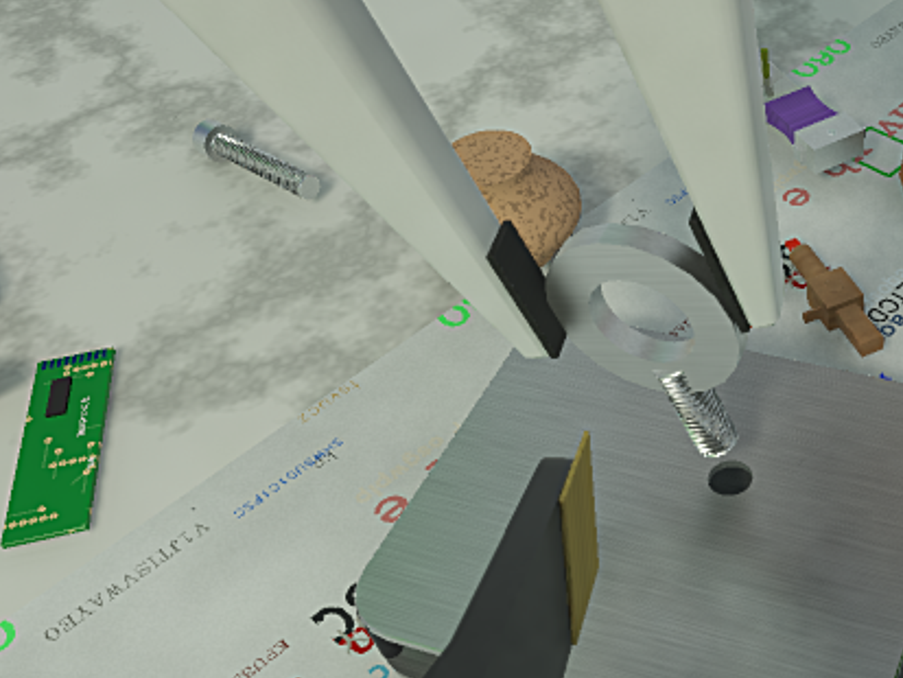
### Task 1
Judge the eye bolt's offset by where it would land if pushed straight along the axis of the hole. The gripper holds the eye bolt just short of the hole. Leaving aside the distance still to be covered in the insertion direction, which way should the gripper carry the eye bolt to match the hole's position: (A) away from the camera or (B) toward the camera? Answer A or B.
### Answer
B
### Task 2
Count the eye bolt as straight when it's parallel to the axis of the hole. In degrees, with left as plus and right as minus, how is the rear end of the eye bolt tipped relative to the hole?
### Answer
+14°
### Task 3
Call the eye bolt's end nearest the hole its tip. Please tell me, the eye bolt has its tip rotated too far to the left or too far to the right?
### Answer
Too far to the right.
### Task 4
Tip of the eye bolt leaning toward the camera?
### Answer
Yes
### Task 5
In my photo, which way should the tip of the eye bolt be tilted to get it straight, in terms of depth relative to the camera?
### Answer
Away from the camera
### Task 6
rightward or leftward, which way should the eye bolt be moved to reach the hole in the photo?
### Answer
rightward
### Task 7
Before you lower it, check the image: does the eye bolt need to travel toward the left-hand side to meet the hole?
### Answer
No
